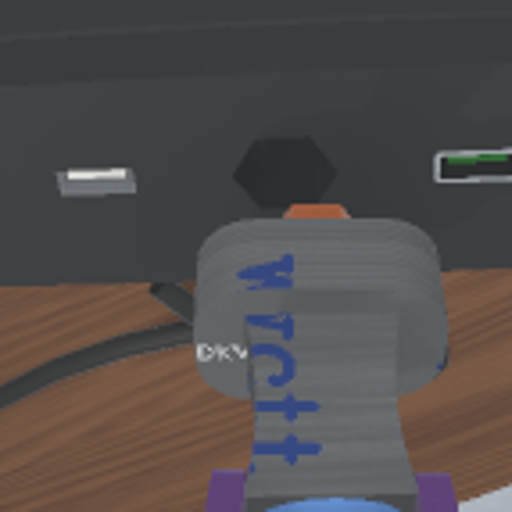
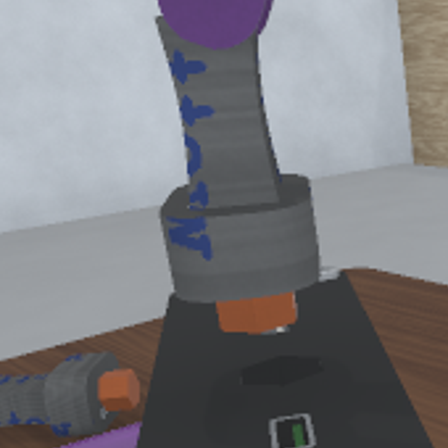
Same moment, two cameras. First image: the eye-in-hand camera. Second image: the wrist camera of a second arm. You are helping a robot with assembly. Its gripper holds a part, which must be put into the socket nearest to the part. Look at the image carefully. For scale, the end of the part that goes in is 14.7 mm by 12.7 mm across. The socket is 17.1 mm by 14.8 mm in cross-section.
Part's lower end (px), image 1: [315, 233]
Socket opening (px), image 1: [285, 174]
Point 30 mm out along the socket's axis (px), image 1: [282, 312]
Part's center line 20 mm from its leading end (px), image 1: [320, 330]
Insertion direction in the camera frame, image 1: [-0.02, -0.63, 0.77]
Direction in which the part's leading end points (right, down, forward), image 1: [-0.05, -0.63, 0.77]
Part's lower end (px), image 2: [260, 320]
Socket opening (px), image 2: [281, 370]
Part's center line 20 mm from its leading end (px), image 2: [241, 211]
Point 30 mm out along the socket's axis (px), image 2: [257, 213]
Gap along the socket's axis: 11.6 mm
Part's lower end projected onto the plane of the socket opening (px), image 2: [269, 380]
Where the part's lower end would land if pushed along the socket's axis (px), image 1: [315, 184]

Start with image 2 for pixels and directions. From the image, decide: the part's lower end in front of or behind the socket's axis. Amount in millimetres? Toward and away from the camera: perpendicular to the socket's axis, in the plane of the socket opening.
4.6 mm in front

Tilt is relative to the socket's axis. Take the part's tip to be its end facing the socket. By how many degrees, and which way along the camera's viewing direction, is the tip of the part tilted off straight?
1.6° away from the camera

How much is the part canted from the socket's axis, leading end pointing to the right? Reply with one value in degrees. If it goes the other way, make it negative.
0.2

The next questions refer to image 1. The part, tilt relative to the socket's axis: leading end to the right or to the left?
Left

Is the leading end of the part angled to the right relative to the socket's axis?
No

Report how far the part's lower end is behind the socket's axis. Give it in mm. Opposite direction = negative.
2.0

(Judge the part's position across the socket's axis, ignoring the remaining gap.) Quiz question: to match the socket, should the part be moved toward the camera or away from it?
Toward it
